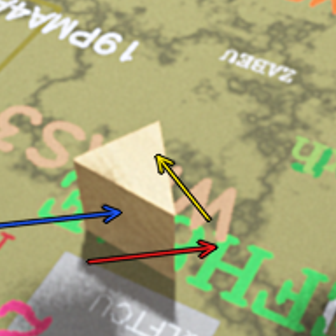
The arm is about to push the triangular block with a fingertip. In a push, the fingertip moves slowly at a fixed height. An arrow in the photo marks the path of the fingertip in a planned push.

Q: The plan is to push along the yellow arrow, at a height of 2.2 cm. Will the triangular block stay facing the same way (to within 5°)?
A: No.
